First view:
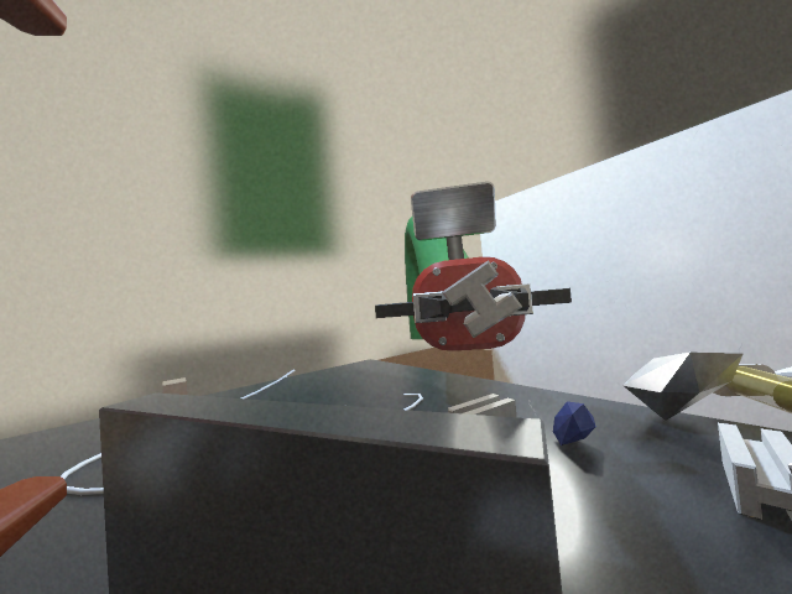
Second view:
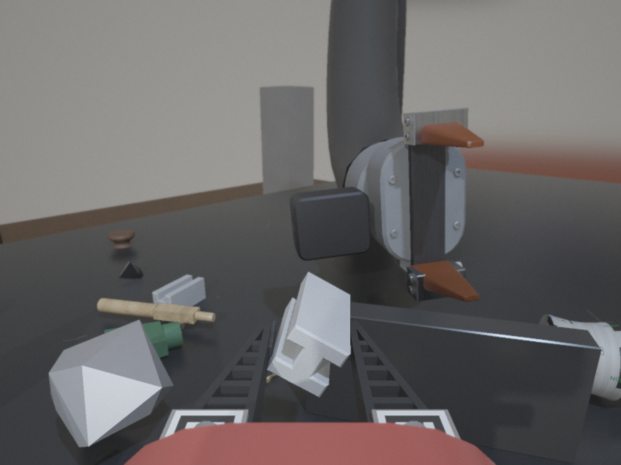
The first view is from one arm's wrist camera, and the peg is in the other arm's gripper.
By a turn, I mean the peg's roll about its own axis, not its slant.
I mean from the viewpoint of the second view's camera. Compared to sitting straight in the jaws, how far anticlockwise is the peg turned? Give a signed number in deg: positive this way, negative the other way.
-29
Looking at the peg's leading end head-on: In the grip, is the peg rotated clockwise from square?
No
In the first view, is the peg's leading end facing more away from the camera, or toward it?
Toward
